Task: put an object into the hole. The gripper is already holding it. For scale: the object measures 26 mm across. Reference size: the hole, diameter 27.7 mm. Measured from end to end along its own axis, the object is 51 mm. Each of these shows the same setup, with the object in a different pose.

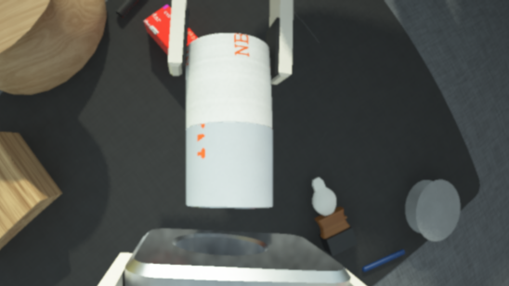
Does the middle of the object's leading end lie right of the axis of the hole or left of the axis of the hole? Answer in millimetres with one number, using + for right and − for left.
2.1

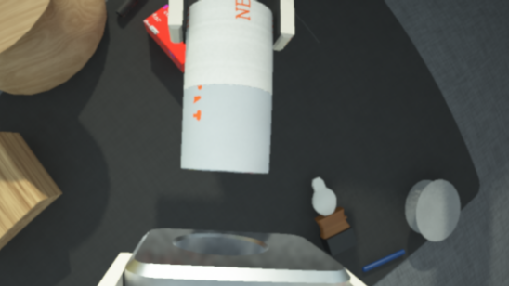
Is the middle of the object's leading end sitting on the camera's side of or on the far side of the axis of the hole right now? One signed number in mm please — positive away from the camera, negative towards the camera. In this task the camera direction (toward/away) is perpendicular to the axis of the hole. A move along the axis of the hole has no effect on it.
-0.5
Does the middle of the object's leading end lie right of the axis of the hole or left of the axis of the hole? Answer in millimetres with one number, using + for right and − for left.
0.0

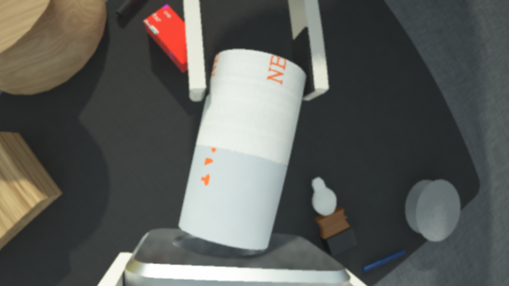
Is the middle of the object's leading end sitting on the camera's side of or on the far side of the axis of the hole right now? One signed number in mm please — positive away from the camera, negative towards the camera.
-7.3
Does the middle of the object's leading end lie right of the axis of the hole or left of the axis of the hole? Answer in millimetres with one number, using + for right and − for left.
0.7

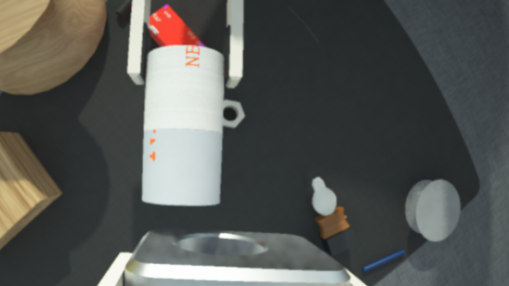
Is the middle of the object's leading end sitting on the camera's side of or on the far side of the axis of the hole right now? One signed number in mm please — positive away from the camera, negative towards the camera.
12.2
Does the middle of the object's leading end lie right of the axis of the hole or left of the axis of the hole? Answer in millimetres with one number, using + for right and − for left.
-13.4

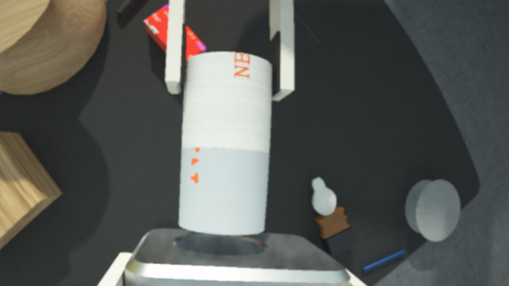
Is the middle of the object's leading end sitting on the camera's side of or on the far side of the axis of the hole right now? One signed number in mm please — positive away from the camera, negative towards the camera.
0.0
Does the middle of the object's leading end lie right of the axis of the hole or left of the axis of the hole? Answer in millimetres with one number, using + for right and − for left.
0.0

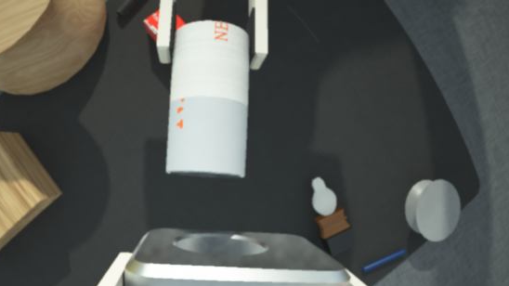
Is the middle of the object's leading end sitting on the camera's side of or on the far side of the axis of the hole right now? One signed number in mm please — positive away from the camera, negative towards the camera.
11.6
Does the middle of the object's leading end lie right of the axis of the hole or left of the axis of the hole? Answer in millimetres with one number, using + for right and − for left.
-6.0

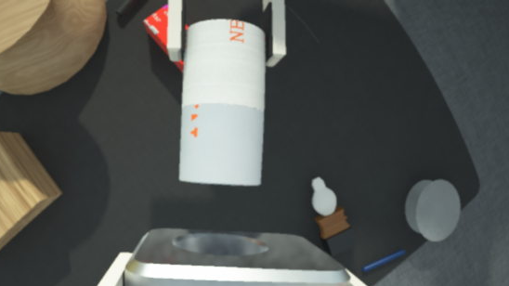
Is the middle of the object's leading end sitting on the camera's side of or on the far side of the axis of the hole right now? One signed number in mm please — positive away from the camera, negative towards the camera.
7.7
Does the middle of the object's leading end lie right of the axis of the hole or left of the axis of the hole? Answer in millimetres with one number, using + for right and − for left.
-1.3

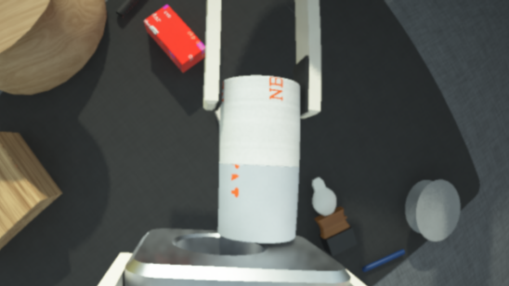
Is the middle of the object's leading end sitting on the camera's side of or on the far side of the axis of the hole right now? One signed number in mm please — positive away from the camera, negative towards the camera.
10.3
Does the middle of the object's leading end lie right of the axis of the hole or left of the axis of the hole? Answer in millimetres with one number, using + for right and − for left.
11.3
